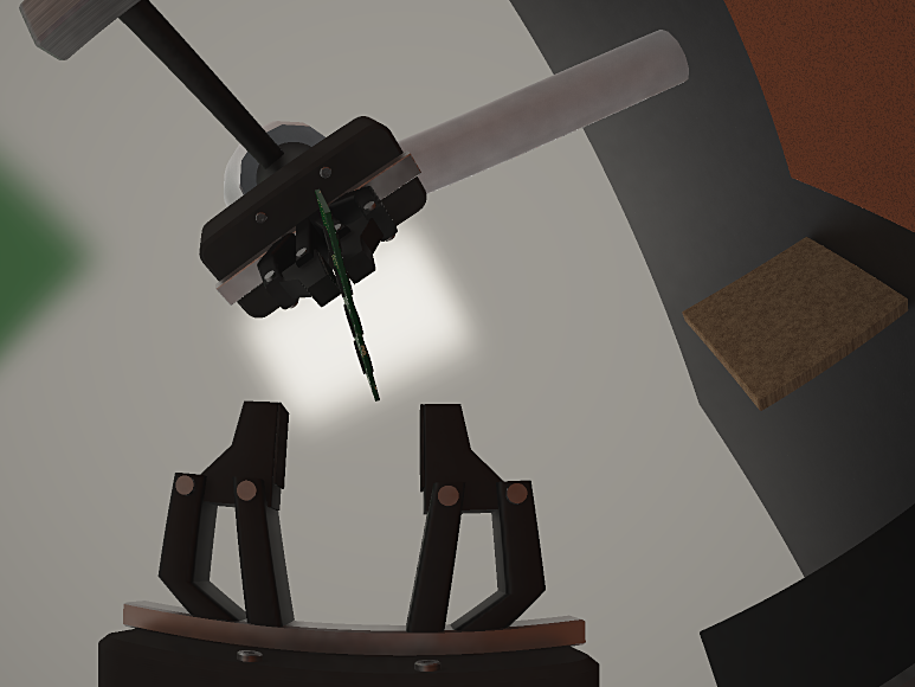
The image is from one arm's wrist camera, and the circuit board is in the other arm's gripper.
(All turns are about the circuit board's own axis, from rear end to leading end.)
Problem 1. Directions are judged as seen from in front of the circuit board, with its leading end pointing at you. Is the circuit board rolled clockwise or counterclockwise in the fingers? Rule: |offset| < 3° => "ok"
clockwise
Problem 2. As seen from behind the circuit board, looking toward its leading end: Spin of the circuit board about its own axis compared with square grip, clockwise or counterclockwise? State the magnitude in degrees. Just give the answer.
20° counterclockwise
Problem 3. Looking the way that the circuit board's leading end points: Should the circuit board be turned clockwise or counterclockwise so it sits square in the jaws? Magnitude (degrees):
20° clockwise
